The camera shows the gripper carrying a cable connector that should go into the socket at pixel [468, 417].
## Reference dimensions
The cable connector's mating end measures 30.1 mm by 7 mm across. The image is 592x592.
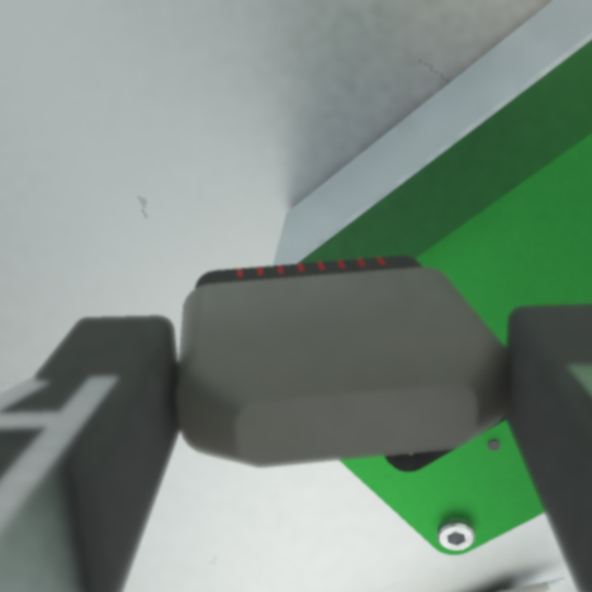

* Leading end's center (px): x=310, y=287
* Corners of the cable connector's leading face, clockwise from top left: x=192, y=271, x=423, y=253, x=423, y=303, x=197, y=322
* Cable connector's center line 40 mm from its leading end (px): x=358, y=425
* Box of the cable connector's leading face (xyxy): [192, 253, 423, 322]
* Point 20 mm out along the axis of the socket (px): x=476, y=510
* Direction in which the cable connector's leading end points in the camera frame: [-0.13, -0.39, 0.91]
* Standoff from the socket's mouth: 7.6 mm
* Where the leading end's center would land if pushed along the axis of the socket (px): x=315, y=259
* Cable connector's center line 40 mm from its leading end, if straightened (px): x=271, y=501
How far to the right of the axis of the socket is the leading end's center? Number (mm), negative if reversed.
-22.6
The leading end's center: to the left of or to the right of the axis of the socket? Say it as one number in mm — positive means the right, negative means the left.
-22.6
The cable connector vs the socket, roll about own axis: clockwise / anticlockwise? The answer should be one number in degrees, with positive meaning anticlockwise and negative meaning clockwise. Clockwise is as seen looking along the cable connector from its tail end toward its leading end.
-39.2
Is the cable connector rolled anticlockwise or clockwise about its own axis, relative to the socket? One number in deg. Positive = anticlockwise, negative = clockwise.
-39.2
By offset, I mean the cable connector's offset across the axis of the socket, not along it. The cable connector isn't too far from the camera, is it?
No, it isn't.
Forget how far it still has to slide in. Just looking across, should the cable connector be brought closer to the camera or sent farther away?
farther away
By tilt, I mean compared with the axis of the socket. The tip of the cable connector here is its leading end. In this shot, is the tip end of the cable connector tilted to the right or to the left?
It's tilted to the left.
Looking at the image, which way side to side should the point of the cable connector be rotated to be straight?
Right
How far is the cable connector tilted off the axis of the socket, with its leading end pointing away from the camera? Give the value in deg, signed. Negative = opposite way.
12.0
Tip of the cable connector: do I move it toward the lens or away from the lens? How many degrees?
Toward the lens, 12.0°
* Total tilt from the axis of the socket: 16.7°
